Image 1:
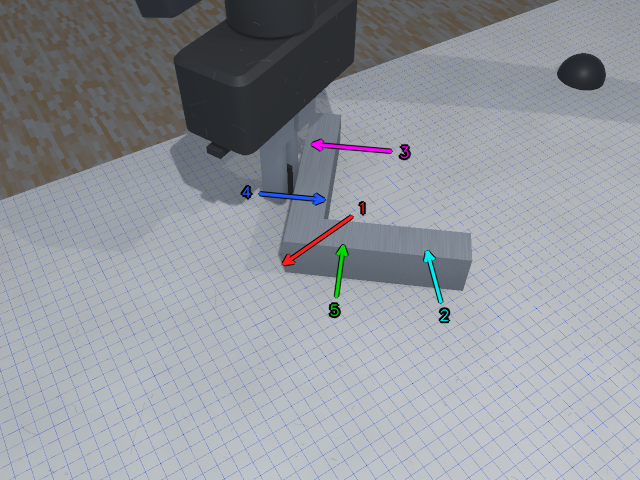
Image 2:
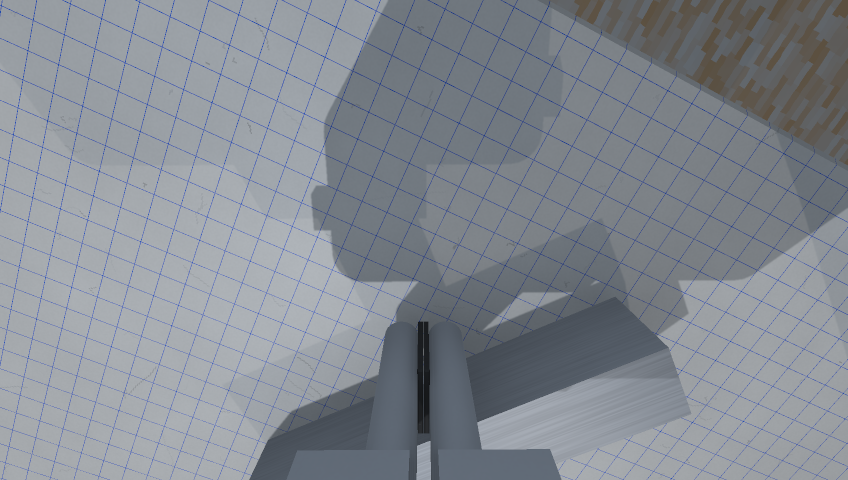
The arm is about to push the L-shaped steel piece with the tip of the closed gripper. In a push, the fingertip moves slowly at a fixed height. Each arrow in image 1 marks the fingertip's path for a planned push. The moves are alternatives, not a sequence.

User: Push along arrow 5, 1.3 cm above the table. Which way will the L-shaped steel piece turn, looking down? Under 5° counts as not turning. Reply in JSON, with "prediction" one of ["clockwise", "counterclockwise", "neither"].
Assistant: {"prediction": "neither"}

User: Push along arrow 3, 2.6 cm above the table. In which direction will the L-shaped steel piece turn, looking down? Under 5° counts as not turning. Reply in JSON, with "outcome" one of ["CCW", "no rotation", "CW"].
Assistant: {"outcome": "CCW"}

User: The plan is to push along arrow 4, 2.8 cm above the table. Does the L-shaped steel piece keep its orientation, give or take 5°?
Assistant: Yes.
